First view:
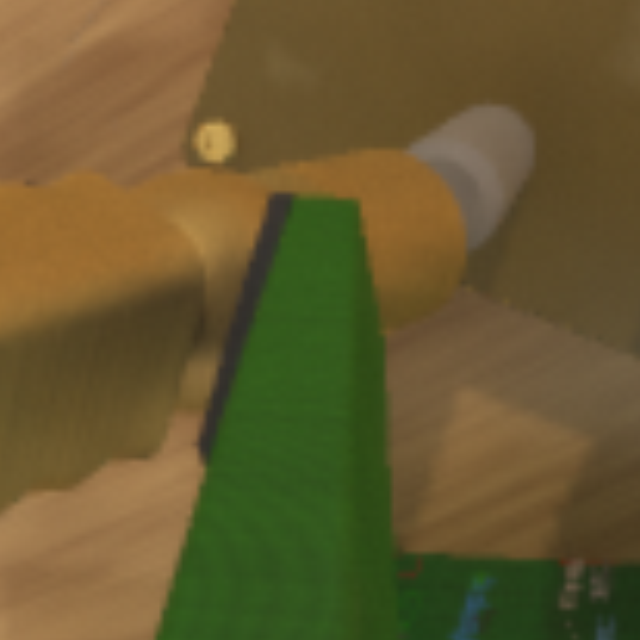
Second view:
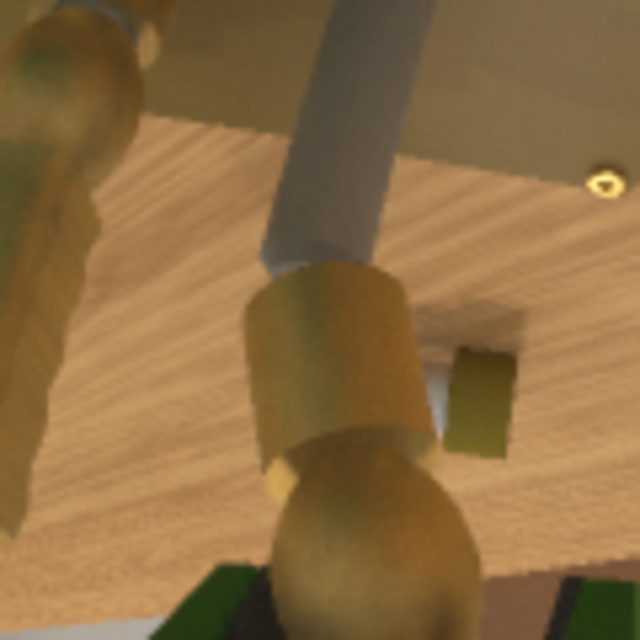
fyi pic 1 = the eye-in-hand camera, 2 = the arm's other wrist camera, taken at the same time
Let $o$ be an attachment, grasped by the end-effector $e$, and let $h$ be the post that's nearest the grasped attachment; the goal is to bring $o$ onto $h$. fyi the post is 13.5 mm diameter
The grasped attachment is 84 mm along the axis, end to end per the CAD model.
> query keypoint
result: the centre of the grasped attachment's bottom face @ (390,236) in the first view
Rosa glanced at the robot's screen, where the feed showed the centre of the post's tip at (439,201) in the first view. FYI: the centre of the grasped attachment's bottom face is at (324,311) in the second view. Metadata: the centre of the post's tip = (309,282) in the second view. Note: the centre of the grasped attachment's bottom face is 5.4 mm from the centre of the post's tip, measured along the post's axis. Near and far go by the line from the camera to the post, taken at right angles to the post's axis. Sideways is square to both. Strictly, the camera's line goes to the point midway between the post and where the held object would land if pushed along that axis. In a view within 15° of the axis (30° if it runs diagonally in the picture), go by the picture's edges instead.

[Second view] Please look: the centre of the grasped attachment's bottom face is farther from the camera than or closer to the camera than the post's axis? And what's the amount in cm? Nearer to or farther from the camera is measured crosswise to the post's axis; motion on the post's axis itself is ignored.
Closer, 0.5 cm
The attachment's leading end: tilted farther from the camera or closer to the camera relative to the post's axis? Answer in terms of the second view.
Farther
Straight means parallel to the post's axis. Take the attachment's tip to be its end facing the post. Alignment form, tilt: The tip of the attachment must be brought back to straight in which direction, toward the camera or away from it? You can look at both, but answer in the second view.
The tip must be brought back 11° toward the camera.
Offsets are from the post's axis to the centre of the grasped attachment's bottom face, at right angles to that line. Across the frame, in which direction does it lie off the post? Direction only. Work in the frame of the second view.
right
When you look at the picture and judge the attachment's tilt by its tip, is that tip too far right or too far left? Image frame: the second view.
The tip is too far left.
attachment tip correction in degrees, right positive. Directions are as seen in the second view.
18
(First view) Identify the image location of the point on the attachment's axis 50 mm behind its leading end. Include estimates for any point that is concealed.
(51,332)
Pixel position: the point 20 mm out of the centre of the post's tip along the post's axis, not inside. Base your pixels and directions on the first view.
(408,233)
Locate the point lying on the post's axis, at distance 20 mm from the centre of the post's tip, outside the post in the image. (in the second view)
(275,446)
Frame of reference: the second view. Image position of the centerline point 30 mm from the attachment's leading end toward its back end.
(373,564)
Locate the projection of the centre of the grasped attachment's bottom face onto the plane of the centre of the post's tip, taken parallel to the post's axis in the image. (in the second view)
(333,268)
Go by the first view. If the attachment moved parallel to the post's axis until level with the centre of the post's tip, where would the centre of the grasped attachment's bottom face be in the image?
(398,227)
